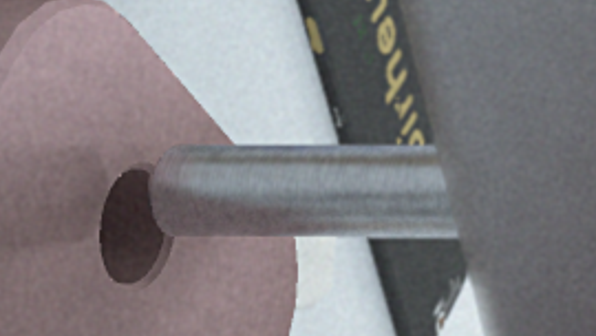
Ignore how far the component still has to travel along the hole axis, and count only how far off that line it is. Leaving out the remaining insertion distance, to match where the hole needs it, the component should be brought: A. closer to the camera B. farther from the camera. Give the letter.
B
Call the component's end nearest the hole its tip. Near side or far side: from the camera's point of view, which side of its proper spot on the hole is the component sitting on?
Near side
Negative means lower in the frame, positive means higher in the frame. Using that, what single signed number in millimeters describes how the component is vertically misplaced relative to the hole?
+2.6 mm
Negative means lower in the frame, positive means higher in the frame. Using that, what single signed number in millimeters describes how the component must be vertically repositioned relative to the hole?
-2.6 mm
